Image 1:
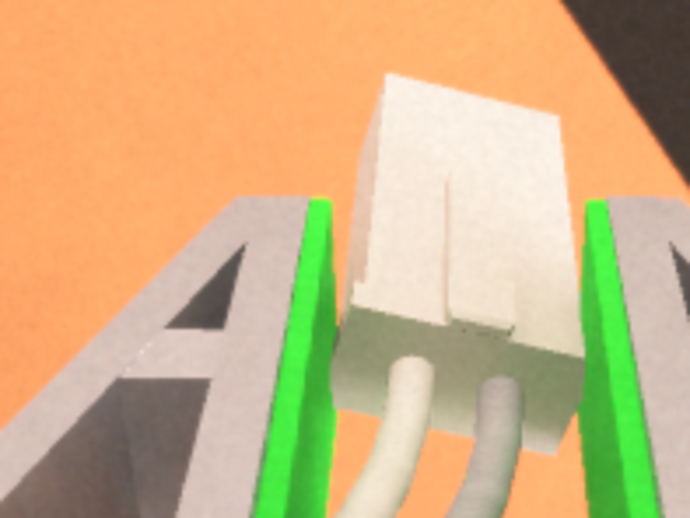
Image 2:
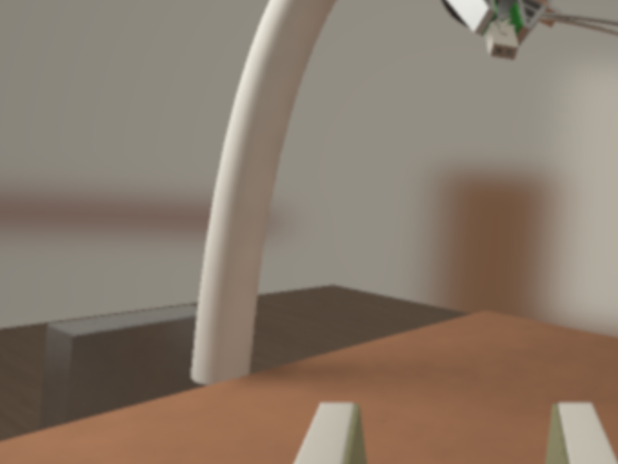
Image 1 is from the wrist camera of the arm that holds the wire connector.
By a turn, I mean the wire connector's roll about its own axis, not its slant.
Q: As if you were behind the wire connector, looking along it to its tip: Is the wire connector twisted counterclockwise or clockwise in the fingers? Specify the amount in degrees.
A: Clockwise, 16.6 deg
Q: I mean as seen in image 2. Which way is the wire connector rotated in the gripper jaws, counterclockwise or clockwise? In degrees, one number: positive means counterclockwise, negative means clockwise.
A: 16.6
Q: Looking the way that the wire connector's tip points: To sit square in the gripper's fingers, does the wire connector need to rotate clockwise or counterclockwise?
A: Counterclockwise
